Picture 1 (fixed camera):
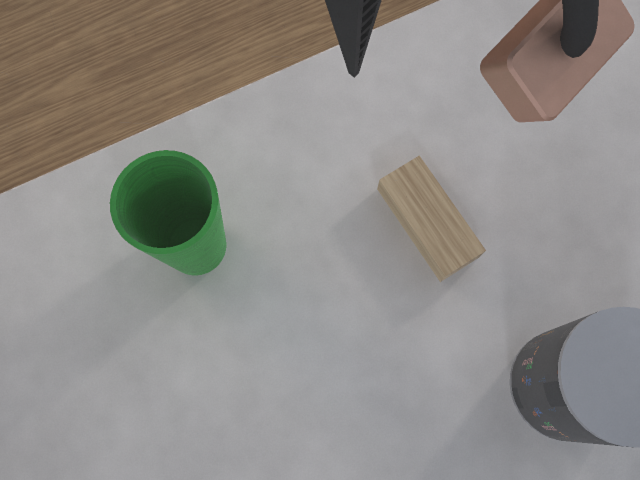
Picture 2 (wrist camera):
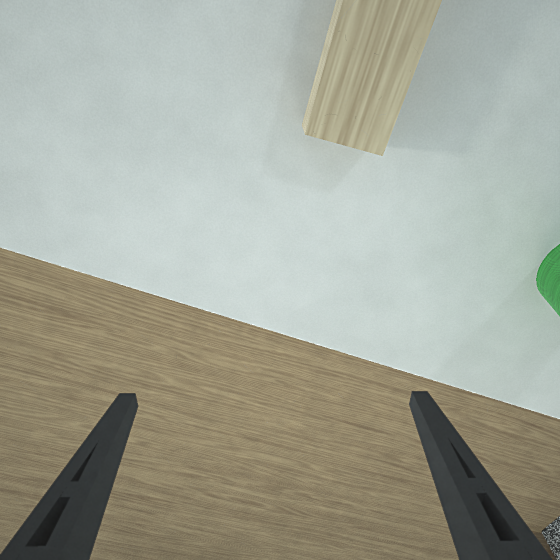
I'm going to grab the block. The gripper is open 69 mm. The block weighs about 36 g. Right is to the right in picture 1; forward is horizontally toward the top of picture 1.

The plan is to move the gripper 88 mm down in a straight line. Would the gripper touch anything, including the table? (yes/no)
no
